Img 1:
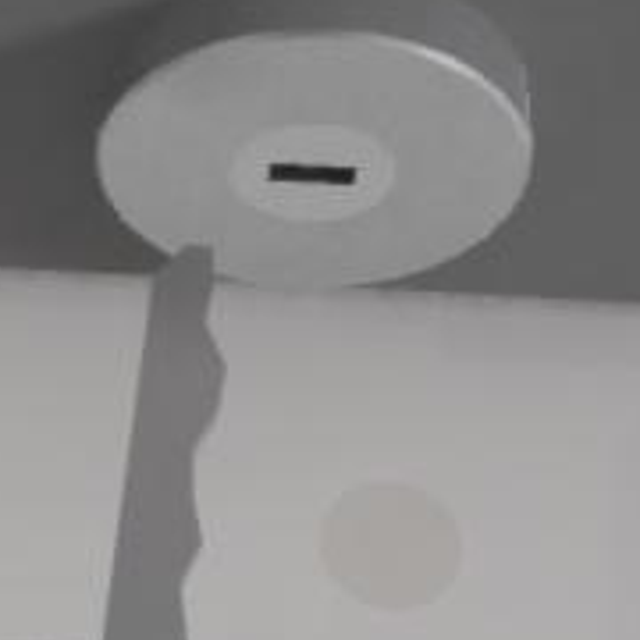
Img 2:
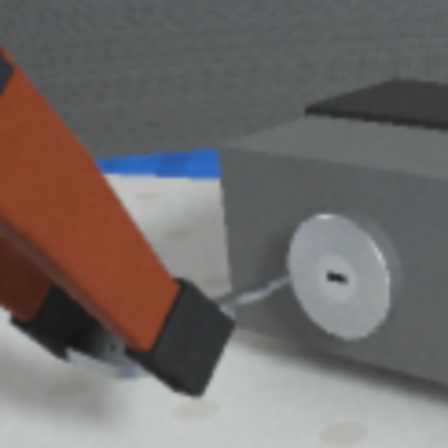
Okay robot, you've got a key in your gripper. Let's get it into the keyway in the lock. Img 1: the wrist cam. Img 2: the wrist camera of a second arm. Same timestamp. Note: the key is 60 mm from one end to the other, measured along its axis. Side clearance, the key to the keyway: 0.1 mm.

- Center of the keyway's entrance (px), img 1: [312, 173]
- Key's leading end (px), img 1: [200, 253]
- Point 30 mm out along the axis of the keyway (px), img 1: [306, 541]
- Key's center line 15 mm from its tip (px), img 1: [176, 438]
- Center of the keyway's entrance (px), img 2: [336, 277]
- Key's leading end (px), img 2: [288, 277]
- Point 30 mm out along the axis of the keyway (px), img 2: [253, 319]
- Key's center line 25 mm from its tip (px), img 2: [211, 310]
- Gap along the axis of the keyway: 8.5 mm
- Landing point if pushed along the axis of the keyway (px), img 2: [311, 266]
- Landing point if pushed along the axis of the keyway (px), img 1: [204, 154]
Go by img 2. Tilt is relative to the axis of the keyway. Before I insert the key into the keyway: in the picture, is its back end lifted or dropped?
Lifted
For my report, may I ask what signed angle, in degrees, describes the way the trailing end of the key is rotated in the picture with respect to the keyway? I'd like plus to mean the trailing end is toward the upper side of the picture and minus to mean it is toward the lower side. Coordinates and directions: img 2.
+2°
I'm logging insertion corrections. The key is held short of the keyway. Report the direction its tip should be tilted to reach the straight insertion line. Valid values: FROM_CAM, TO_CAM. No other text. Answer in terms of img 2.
FROM_CAM
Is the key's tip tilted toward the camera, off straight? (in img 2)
Yes.
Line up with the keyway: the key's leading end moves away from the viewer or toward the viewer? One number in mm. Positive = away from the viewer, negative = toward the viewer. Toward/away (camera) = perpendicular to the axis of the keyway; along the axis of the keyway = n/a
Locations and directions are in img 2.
-6.2
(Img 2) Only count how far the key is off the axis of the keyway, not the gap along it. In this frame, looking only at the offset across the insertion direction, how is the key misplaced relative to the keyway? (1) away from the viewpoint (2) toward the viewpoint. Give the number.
1
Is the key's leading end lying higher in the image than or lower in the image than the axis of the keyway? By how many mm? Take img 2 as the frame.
Higher, 5.2 mm
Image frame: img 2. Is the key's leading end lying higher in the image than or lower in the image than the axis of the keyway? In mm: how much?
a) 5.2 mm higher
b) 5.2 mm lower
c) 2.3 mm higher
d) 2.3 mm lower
a
